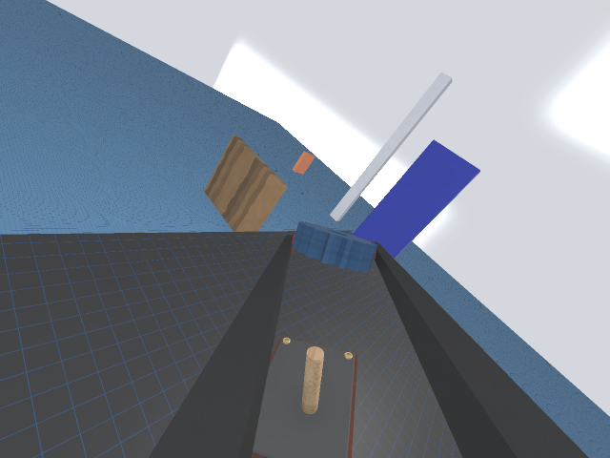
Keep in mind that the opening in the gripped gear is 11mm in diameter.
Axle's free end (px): (315, 353)
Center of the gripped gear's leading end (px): (330, 257)
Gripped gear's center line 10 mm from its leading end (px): (335, 238)
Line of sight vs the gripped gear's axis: 81°
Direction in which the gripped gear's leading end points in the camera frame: [-0.28, 0.96, 0.09]
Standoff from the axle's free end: 66.2 mm
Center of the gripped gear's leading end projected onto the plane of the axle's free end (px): (318, 358)
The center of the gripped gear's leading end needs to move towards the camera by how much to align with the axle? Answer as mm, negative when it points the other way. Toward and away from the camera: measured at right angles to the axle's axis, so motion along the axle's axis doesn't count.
-3.8
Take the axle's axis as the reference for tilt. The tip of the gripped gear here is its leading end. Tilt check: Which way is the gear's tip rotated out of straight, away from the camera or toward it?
The tip is rotated 15° toward the camera.
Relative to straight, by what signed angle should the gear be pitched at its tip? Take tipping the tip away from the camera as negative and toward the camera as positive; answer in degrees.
-15°
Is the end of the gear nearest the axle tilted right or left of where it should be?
left
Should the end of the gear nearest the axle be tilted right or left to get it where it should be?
right
